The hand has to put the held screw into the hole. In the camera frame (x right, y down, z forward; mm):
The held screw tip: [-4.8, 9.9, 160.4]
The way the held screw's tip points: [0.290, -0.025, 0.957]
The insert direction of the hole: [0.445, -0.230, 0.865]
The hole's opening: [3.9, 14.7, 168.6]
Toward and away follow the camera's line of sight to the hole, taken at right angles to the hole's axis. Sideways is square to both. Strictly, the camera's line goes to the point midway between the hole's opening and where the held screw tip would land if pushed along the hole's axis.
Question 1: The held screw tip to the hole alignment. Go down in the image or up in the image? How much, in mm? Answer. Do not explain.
8.4 mm down
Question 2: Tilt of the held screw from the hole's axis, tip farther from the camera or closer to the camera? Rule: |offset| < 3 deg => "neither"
farther
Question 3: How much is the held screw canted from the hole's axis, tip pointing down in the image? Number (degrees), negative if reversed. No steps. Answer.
5
